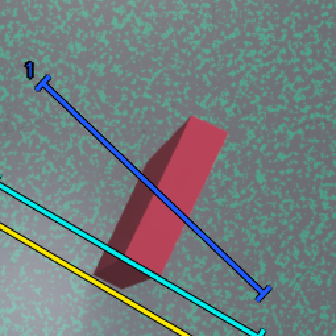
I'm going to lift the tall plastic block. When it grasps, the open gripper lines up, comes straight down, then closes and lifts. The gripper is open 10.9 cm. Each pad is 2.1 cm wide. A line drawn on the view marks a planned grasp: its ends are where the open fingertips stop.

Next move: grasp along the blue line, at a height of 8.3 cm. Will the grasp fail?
No
